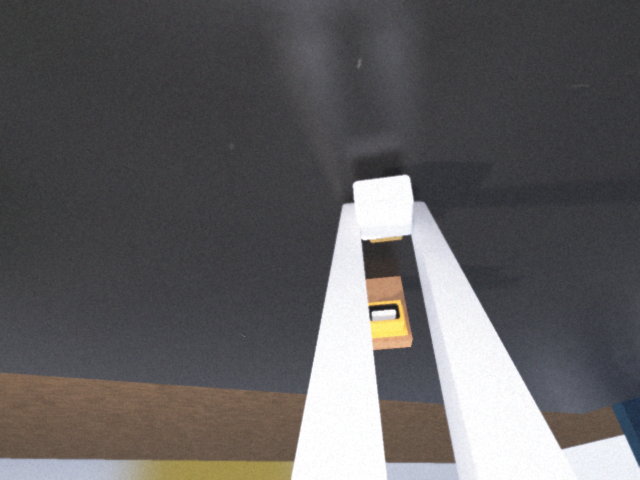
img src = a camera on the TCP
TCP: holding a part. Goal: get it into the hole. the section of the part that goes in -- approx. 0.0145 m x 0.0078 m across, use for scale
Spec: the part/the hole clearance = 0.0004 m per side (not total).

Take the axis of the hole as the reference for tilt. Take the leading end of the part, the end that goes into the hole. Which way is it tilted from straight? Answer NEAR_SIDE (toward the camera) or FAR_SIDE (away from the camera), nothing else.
FAR_SIDE
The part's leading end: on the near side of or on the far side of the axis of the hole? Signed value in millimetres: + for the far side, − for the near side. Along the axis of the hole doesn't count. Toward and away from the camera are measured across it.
19
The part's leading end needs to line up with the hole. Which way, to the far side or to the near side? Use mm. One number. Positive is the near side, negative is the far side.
19
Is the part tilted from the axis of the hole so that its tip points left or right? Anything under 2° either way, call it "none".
Right
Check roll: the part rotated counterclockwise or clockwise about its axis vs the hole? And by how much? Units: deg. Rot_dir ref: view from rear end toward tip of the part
2.3° clockwise
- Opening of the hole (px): (383, 312)
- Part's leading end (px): (385, 233)
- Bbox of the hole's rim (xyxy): [367, 303, 400, 321]
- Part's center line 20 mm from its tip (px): (384, 211)
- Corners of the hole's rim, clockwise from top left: (367, 305), (397, 303), (400, 318), (369, 321)
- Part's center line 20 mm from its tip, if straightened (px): (387, 203)
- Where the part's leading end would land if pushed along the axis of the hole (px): (383, 278)
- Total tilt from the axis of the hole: 11.1°
